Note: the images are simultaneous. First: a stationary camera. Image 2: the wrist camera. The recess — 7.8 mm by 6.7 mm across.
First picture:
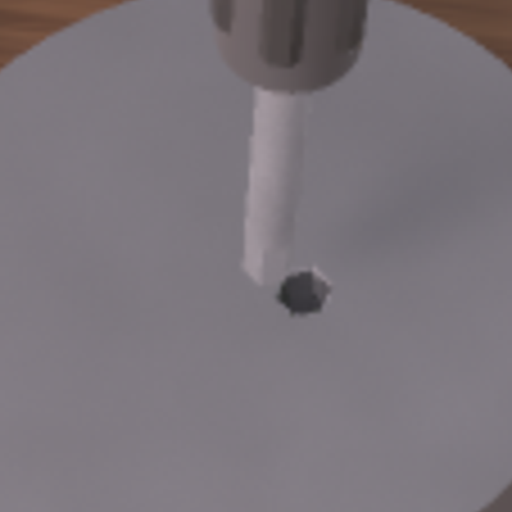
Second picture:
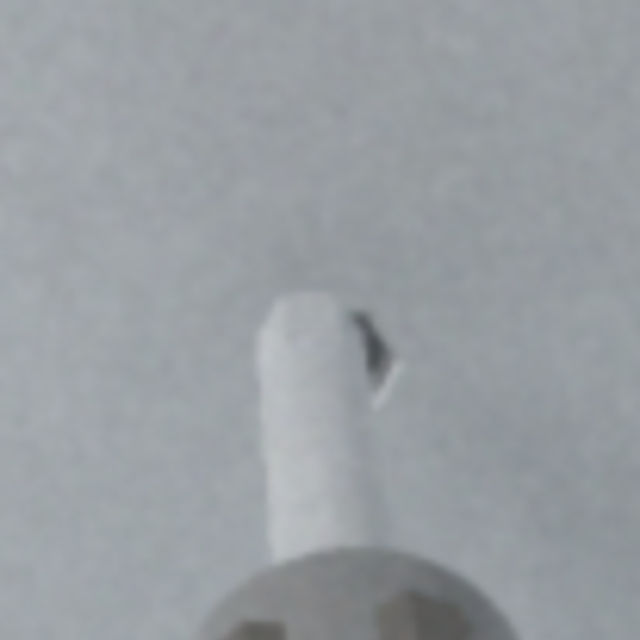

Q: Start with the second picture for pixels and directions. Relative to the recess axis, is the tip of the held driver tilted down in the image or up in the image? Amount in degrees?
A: 7 degrees up

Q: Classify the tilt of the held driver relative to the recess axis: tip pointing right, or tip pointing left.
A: left

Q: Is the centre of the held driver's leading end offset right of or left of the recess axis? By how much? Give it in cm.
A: 0.2 cm left

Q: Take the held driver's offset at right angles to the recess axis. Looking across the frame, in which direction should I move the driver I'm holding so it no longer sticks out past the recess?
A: To the right.

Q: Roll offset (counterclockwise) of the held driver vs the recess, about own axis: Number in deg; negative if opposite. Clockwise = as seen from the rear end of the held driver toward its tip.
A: +1

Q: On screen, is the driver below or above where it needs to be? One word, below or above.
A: above

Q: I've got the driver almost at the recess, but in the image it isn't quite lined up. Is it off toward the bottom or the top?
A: top
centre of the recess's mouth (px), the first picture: [303, 291]
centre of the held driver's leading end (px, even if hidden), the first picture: [267, 267]
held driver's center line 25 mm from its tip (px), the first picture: [276, 170]
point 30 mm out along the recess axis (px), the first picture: [285, 177]
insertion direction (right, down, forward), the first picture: [-0.01, 0.58, 0.81]
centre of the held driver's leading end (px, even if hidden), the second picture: [309, 334]
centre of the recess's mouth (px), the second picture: [340, 364]
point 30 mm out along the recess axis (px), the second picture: [342, 475]
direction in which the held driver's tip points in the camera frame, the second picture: [-0.06, -0.45, 0.89]
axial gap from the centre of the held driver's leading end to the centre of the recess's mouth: 0.8 cm
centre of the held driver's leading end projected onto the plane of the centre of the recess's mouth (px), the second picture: [309, 309]
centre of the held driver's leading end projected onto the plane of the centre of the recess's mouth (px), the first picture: [272, 296]

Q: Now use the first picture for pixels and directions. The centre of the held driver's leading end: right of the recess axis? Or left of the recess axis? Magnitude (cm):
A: 0.4 cm left

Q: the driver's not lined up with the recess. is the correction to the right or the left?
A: to the right
